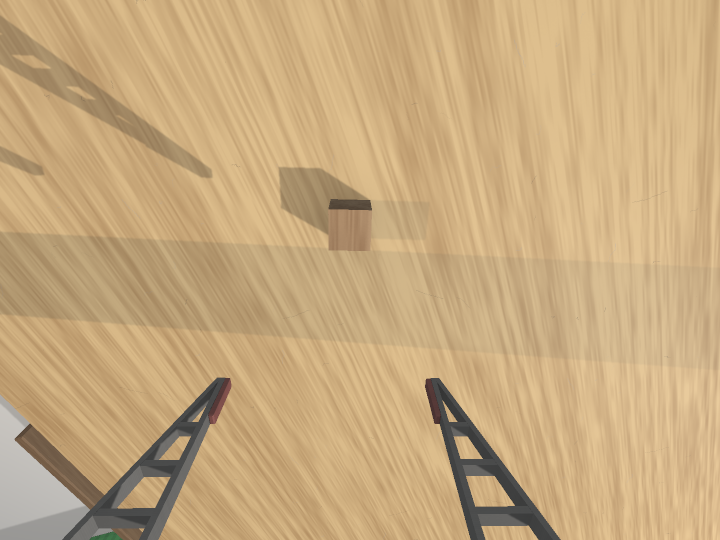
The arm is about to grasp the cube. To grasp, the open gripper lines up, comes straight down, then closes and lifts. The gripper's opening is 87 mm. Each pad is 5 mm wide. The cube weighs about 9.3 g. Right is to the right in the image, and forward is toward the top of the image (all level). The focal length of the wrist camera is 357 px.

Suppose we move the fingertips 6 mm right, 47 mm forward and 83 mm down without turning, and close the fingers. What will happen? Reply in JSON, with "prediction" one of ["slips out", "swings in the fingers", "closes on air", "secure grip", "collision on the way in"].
{"prediction": "secure grip"}

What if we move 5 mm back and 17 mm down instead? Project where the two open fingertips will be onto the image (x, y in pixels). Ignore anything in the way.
(243, 365) and (418, 365)

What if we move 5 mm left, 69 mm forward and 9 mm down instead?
(200, 226) and (422, 228)

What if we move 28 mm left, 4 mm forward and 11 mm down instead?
(177, 359) and (363, 360)

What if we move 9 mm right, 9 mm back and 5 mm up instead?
(251, 405) and (445, 406)

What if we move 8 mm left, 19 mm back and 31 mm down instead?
(239, 369) and (397, 370)

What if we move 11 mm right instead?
(256, 381) and (449, 382)

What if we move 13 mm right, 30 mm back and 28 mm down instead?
(278, 388) and (435, 389)

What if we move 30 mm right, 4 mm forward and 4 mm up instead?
(297, 380) and (497, 380)
